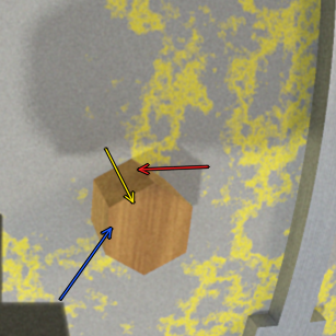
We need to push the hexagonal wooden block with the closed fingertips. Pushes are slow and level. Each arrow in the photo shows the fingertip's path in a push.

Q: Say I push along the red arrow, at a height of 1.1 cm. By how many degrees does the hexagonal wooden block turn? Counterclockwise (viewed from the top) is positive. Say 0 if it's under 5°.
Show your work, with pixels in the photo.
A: The push goes from (207, 166) to (139, 169).
In the photo, it goes mostly left.
The center of mass is at (138, 213). Projected to the push's height, it's at (133, 207).
The push's line passes above the center of mass.
Pushing left, above the center of mass, turns it counterclockwise.
Answer: 34
